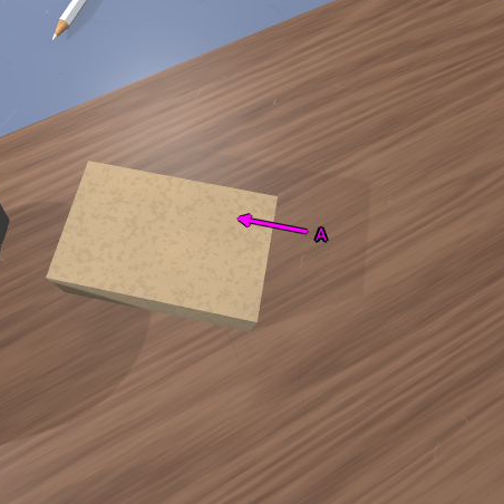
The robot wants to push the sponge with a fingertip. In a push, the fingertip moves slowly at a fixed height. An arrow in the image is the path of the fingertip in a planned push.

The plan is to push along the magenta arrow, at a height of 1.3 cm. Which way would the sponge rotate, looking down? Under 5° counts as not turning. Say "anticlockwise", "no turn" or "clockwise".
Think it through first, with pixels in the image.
The push goes from [306, 231] to [240, 218].
In the image, it goes mostly left.
The center of mass is at [168, 245].
The push's line passes above the center of mass.
Pushing left, above the center of mass, turns it counterclockwise.
Answer: anticlockwise
